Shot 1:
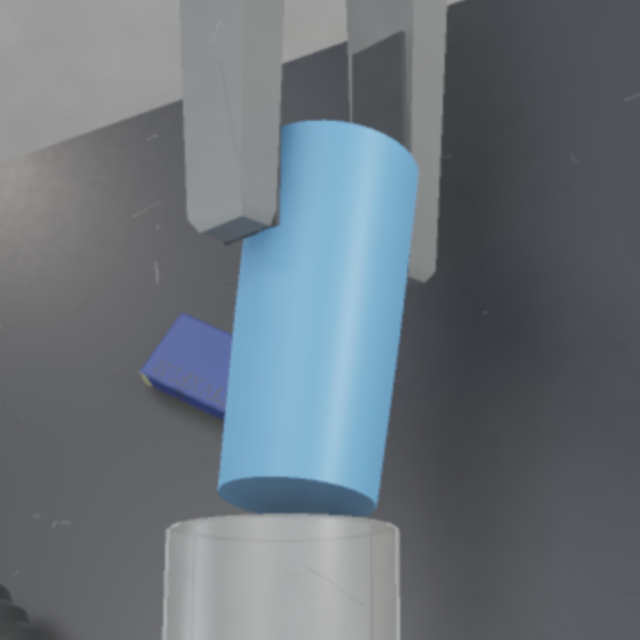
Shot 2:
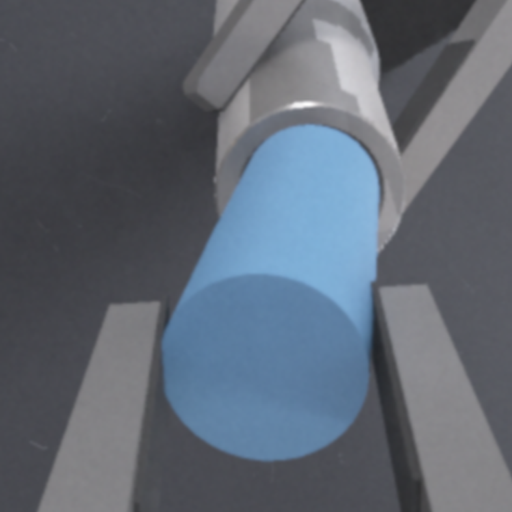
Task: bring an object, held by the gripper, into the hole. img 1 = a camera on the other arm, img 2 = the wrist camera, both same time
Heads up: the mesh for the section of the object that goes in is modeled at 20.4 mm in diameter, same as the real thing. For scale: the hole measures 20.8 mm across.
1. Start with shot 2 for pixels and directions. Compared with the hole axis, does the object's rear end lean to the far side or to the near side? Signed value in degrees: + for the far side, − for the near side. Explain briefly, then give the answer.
Tip at [311, 187]
30 mm back along its center line: [282, 296]
If it were straight, that would be at [325, 291]
The difference has a component of 0.8 px to the far side
At about 7.98 px/mm, that's 0.8 / 7.98 = 0.1 mm
Its rear end leans asin(0.1 / 30) = 0° that way
Final answer: 0
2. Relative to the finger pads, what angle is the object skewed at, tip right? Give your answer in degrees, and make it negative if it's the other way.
9
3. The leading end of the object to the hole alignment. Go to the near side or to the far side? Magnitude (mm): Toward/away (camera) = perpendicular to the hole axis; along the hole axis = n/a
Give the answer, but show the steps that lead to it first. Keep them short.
Shot 2: tip at [311, 187], hole at [311, 194]
Shot 1: tip at [297, 500], hole at [283, 529]
Let g be the gap along the axis, d the offset away from shot 2's camera, and s the offset to the right in shot 2
s ≈ 0.2 mm
In shot 2 it looks -0.8 mm out along the axis: 0.4 g + 0.92 d = -0.8
In shot 1 it looks 3.3 mm out along the axis: 0.99 g - 0.08 d + 0.09 s = 3.3
Solving: g = 3.1 mm, d = -2.2 mm
Final answer: Far side, 2.2 mm
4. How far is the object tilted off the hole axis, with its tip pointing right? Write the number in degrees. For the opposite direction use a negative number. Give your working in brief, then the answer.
Tip at [311, 187]
30 mm back along its center line: [282, 296]
If it were straight, that would be at [325, 291]
The difference has a component of 42.9 px left
At about 8.83 px/mm, that's 42.9 / 8.83 = 4.9 mm
Its rear end leans asin(4.9 / 30) = 9° that way, so its tip points right
Final answer: 9
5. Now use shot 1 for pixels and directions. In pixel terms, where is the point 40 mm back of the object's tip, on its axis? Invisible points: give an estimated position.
[332, 201]
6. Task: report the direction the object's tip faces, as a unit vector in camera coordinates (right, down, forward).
[-0.08, 0.93, -0.35]
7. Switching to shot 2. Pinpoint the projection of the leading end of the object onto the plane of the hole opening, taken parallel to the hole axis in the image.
[310, 179]
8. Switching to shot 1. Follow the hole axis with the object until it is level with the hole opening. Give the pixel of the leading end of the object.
[297, 527]
